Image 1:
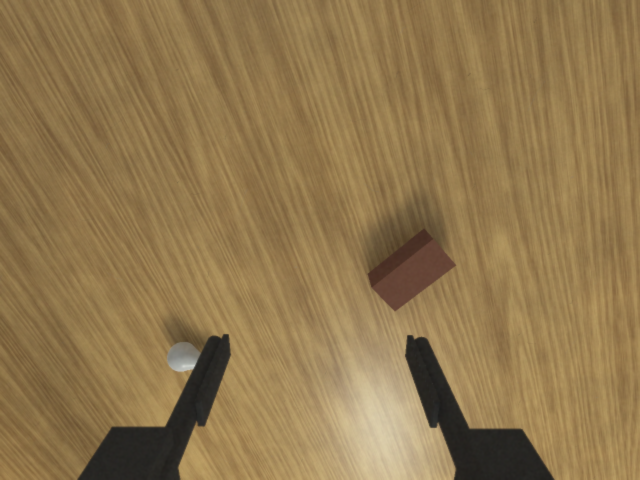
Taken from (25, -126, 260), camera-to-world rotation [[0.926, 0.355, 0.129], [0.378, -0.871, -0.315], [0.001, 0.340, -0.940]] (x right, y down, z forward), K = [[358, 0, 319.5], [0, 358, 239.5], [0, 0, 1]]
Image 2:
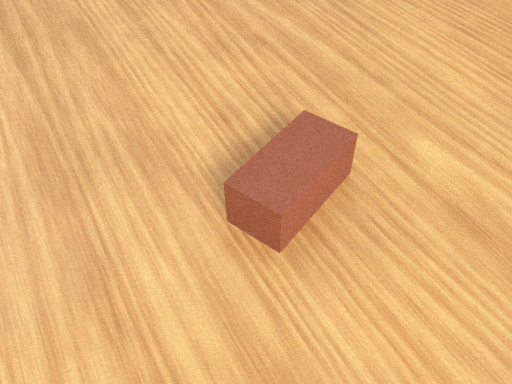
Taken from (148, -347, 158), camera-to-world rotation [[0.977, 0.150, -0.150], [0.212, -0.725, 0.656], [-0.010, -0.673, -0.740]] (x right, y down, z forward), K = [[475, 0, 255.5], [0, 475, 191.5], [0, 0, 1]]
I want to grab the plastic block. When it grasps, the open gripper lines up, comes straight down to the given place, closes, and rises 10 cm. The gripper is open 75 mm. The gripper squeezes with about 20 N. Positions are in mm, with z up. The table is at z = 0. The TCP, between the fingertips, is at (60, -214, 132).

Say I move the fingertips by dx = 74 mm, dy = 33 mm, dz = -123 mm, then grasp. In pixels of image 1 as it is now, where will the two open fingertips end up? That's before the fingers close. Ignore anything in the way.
(377, 239) and (477, 240)

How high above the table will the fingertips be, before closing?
9 mm

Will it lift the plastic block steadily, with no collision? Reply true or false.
false

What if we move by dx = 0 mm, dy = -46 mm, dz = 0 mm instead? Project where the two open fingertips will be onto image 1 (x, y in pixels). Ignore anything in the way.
(200, 421) and (361, 422)

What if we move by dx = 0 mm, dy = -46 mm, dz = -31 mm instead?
(218, 375) and (355, 376)
